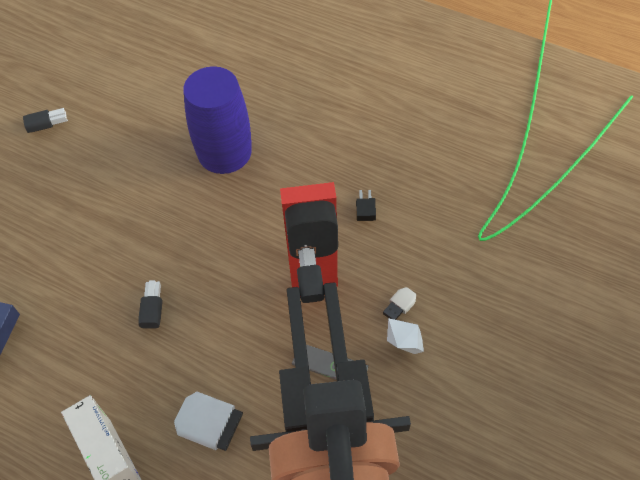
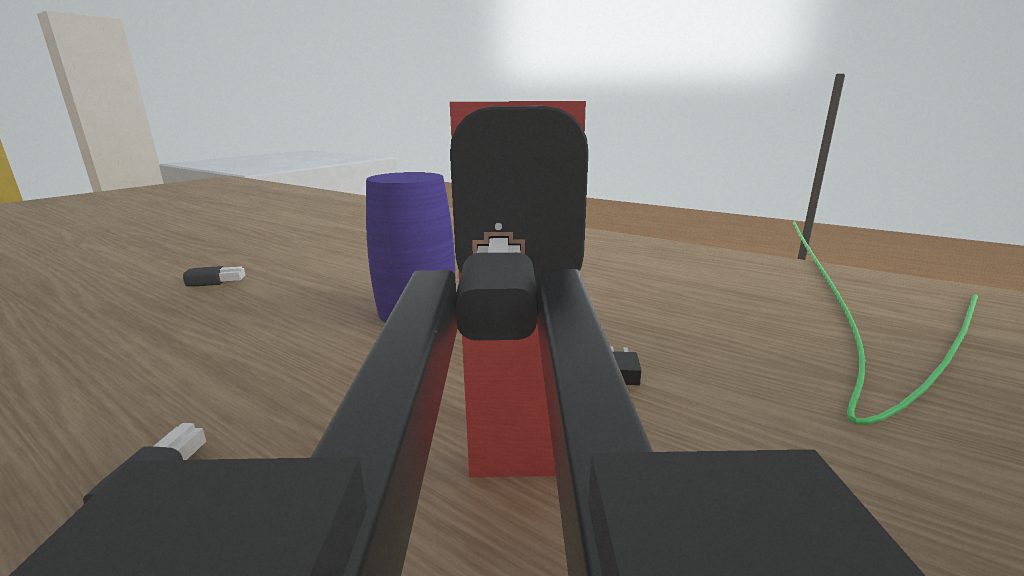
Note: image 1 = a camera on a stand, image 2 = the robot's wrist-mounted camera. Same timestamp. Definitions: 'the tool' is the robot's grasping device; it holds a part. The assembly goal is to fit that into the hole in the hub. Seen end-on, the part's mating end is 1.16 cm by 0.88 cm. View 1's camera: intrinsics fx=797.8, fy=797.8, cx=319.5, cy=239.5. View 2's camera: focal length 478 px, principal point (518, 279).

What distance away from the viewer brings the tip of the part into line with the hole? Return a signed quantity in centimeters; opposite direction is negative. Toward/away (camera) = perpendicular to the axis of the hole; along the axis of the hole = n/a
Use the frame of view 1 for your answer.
-0.01
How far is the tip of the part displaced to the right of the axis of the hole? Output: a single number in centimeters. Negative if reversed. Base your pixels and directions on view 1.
0.01
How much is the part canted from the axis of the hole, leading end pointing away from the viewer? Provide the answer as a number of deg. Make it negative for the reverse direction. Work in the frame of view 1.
0
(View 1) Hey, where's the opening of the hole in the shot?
(306, 251)
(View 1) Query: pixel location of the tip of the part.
(306, 251)
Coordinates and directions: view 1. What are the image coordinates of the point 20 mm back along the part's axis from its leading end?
(309, 275)
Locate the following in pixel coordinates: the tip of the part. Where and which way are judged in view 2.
(499, 256)
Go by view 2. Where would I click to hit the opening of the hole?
(499, 256)
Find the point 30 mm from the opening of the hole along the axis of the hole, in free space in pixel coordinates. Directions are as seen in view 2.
(496, 296)
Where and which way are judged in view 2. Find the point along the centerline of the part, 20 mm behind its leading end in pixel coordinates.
(498, 281)
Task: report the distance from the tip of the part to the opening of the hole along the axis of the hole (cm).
0.02 cm
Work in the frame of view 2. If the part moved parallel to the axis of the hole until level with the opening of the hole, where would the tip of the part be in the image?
(499, 256)
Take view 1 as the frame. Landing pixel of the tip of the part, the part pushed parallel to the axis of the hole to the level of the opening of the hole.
(306, 251)
